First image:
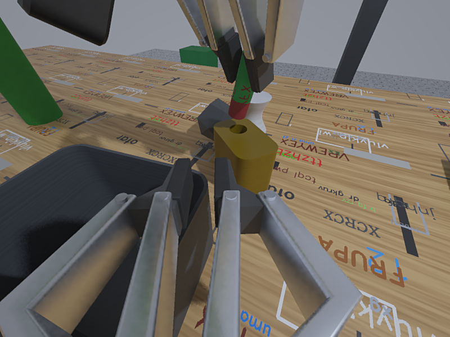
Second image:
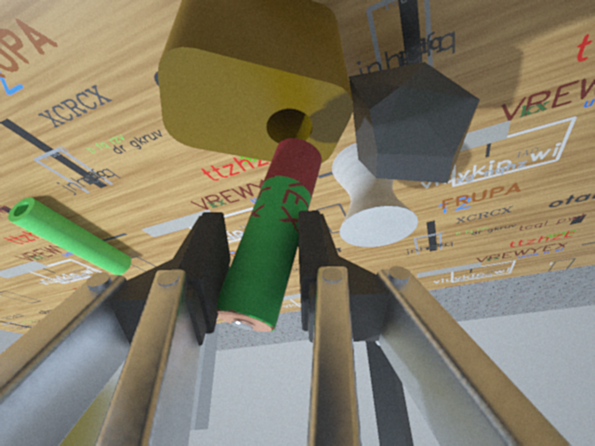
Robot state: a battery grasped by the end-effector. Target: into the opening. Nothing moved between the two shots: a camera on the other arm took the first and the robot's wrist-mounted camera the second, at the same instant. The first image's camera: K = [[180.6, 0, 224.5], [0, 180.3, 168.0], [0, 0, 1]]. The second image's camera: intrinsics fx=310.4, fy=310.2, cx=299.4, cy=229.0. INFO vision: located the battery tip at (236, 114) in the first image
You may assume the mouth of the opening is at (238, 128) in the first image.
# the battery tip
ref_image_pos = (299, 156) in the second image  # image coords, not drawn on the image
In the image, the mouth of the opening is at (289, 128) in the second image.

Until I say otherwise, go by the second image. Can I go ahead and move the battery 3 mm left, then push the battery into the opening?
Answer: No. Swing the battery's back end 16° right, pivoting on its tip. Then make that move, and slide it straight in.
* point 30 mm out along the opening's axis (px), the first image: (239, 101)
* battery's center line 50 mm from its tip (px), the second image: (259, 273)
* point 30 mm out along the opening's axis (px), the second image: (290, 185)
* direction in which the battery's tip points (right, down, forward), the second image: [0.24, -0.84, 0.49]
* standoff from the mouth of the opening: 16 mm
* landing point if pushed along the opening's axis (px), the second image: (297, 128)
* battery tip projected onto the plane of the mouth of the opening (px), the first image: (236, 127)
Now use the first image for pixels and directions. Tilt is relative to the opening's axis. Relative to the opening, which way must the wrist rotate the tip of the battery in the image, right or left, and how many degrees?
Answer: Right, 12 degrees
